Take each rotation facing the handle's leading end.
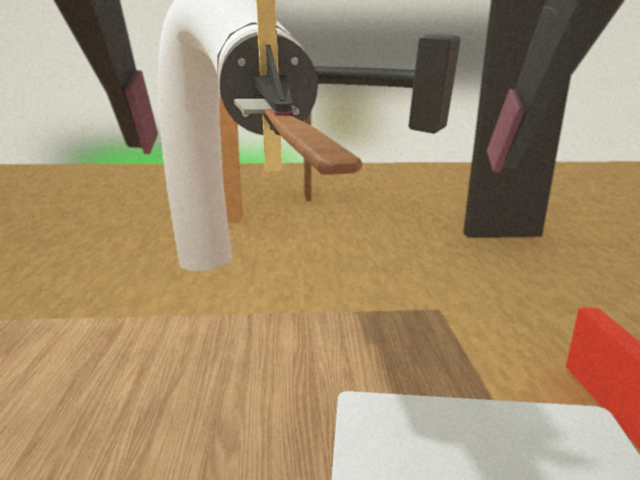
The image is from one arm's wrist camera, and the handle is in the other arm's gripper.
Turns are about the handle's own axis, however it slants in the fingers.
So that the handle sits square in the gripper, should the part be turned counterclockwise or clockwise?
Counterclockwise

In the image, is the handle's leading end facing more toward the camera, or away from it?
Toward

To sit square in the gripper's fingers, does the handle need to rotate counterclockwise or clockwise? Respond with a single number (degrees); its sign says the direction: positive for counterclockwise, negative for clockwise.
2.3
